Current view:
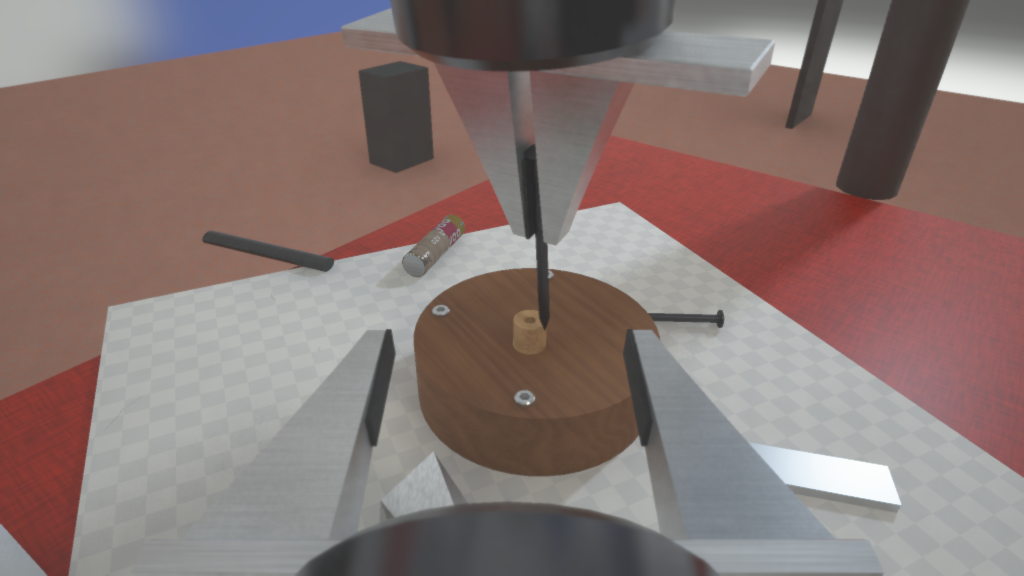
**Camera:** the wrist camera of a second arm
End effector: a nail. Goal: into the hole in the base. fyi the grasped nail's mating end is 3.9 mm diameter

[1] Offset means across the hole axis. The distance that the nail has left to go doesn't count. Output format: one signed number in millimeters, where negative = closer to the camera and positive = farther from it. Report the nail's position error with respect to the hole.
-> -6.7
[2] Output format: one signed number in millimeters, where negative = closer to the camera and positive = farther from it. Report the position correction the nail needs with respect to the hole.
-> 6.7
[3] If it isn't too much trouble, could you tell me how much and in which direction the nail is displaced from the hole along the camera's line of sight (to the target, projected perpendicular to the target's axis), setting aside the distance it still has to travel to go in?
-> 6.7 mm toward the camera
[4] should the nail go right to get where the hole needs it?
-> no
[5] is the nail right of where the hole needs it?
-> yes
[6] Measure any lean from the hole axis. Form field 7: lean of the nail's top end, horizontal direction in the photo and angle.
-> Left, 4°
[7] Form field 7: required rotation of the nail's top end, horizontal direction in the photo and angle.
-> Right, 4°
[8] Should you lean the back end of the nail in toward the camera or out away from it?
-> away
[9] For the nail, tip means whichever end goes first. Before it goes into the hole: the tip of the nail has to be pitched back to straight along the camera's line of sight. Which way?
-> Toward the lens
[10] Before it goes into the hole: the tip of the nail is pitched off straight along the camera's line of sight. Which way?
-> Away from the lens
